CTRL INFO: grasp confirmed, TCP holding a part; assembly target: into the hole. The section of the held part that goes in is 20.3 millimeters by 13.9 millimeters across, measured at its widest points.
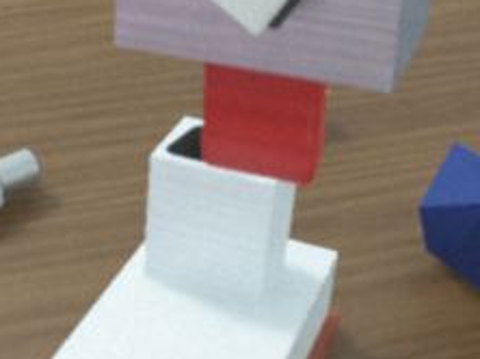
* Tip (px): (266, 158)
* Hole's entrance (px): (227, 148)
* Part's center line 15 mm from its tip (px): (271, 80)
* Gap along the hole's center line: 11 mm
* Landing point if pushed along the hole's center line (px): (259, 211)

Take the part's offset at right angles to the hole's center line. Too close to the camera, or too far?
Too close.

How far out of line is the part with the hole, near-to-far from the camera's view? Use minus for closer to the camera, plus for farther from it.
-23 mm

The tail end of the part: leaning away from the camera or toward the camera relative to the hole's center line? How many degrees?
Toward, 2 degrees
